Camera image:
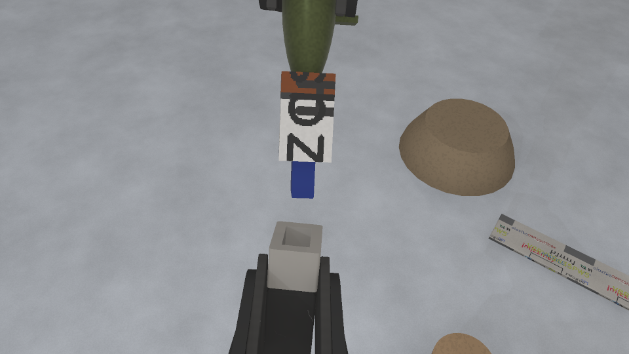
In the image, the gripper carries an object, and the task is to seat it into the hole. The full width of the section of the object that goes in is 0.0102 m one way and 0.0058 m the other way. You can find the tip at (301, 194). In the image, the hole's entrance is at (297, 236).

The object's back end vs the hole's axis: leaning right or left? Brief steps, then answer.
Tip at (301, 194)
30 mm back along its center line: (306, 80)
If it were straight, that would be at (310, 81)
The difference has a component of 4.7 px left
At about 3.94 px/mm, that's 4.7 / 3.94 = 1.2 mm
Its back end leans asin(1.2 / 30) = 2° that way, so its tip points right
=> Left
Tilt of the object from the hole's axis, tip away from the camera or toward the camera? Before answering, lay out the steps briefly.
If it were straight, the object would be seen about 70° from end-on
It's seen about 79° from end-on
Its back end leans 79 - 70 = 9° away from the camera, so its tip points toward the camera
=> Toward
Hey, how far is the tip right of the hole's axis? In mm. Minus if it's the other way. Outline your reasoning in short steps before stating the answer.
Tip at (301, 194), hole at (297, 236)
Gap along the axis ≈ 10.6 mm
Pushed straight in, it lands at (298, 230)
Its miss has a component of 0.8 px right
Scale that way ≈ 3.67 px/mm
Offset = 0.8 / 3.67 = 0.2 mm
=> 0.2
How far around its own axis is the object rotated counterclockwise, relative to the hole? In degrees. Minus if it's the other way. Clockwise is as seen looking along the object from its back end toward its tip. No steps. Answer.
7
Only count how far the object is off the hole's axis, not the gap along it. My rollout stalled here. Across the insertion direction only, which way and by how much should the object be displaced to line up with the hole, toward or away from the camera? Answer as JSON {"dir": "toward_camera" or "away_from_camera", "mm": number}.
{"dir": "toward_camera", "mm": 3.7}
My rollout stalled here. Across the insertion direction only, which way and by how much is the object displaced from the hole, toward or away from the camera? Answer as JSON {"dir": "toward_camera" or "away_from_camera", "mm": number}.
{"dir": "away_from_camera", "mm": 3.7}
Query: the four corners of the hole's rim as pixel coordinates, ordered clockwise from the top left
(286, 226), (311, 228), (309, 247), (281, 244)
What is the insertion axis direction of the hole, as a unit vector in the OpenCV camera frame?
[-0.08, 0.95, 0.31]
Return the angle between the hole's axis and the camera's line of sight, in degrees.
64
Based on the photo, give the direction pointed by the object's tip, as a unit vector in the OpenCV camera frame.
[-0.04, 0.99, 0.16]
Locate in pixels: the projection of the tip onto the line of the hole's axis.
(300, 199)
